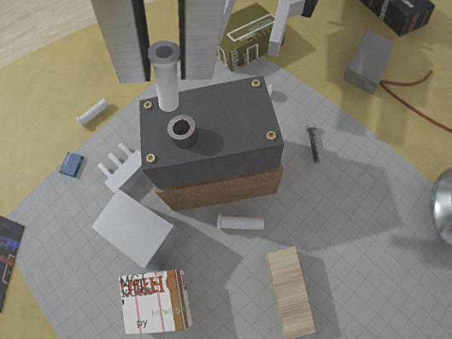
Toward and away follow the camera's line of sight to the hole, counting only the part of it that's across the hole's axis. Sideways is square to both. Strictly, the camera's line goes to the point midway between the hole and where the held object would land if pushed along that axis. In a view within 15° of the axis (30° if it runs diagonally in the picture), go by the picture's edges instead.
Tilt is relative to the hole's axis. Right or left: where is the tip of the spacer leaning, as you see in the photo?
left

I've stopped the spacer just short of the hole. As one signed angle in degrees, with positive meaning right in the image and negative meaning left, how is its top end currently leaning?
10°

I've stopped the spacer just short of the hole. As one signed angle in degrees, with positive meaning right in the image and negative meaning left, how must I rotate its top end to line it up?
-10°

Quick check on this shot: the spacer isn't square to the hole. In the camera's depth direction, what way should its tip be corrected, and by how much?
Toward the camera, 4°

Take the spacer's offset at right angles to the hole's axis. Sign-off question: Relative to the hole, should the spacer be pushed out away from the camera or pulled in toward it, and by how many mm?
Out away from the camera, 1.0 mm

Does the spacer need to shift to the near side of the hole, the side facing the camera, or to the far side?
far

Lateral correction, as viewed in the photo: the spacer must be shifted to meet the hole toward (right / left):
Right
